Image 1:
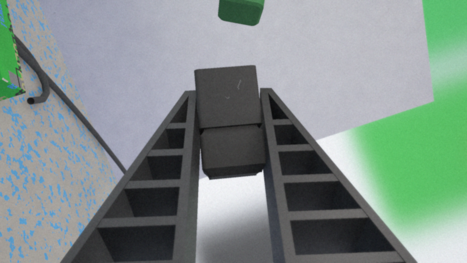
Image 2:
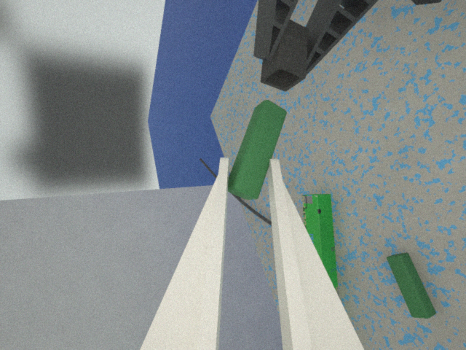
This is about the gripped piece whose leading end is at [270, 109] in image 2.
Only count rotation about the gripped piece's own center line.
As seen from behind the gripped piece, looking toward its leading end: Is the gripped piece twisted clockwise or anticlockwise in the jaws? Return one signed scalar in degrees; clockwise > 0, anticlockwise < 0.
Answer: 24
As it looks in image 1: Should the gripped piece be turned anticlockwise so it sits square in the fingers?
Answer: no
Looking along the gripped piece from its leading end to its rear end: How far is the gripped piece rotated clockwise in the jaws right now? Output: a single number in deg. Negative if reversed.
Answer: -24
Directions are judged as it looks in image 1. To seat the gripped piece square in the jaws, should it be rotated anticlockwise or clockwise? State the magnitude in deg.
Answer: 24° clockwise
